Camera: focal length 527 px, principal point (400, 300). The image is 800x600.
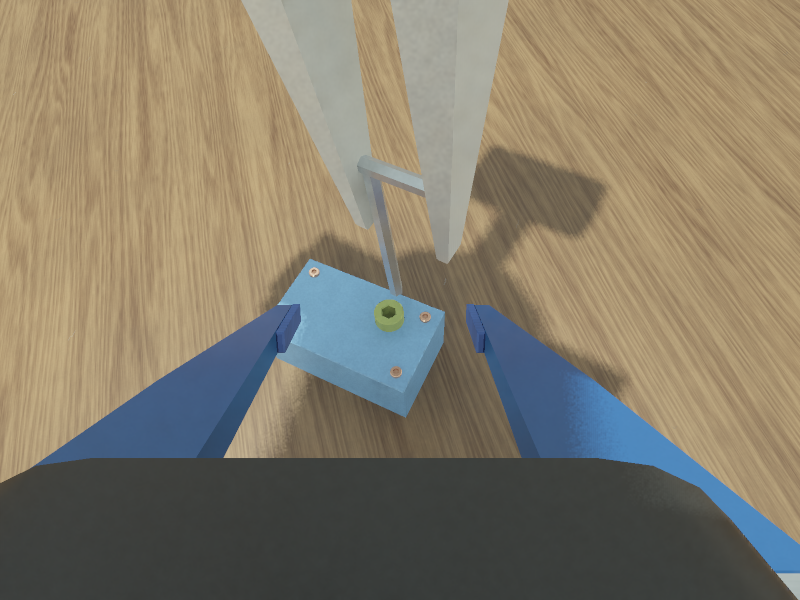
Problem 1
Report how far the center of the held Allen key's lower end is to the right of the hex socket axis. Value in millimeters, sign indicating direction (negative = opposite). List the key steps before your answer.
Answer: Tip at (396, 291), hex socket at (388, 311)
Gap along the axis ≈ 14.3 mm
Pushed straight in, it lands at (398, 312)
Its miss has a component of 9.6 px to the right
Scale that way ≈ 2.81 px/mm
Offset = 9.6 / 2.81 = 3.4 mm
=> 3.4
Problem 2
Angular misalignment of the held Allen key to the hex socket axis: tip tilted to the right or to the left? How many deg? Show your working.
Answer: Tip at (396, 291)
50 mm back along its center line: (374, 185)
If it were straight, that would be at (387, 184)
The difference has a component of 13.1 px to the left
At about 3.97 px/mm, that's 13.1 / 3.97 = 3.3 mm
Its rear end leans asin(3.3 / 50) = 4° that way, so its tip points to the right
=> 4 degrees right
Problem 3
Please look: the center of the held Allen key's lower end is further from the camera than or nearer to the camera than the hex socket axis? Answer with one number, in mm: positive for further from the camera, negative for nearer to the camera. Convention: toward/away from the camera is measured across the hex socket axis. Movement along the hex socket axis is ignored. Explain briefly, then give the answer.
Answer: Tip at (396, 291), hex socket at (388, 311)
Gap along the axis ≈ 14.3 mm
Pushed straight in, it lands at (398, 312)
Its miss has a component of 2.2 px nearer to the camera
Scale that way ≈ 2.43 px/mm
Offset = 2.2 / 2.43 = 0.9 mm
=> -0.9
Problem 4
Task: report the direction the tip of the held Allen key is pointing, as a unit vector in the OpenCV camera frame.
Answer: [0.11, 0.52, 0.85]
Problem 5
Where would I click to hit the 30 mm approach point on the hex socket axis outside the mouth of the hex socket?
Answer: (382, 262)
